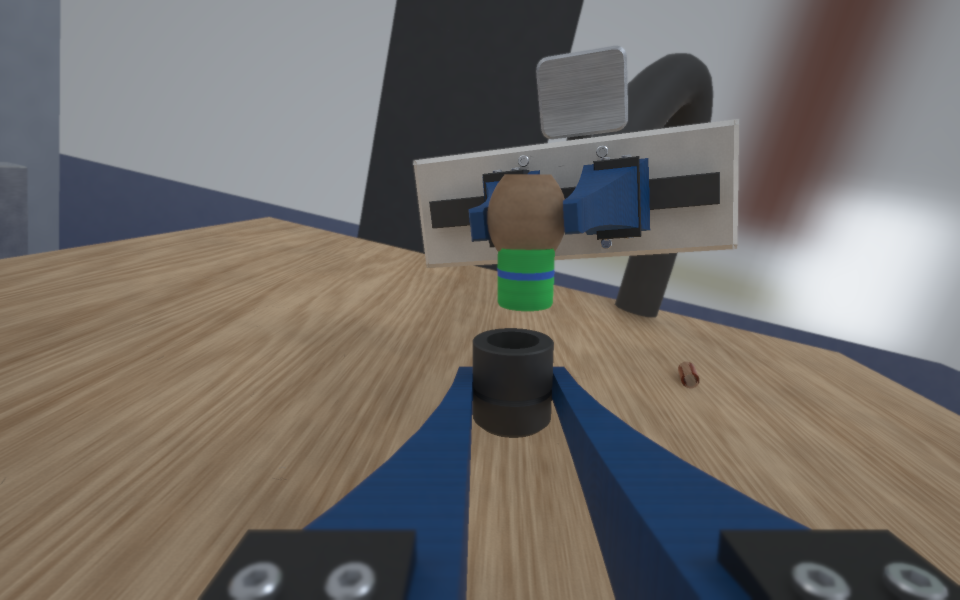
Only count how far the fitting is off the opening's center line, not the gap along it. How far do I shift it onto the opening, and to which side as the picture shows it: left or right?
2.9 mm to the left

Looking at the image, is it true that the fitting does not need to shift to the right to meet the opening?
Yes

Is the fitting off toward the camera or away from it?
toward
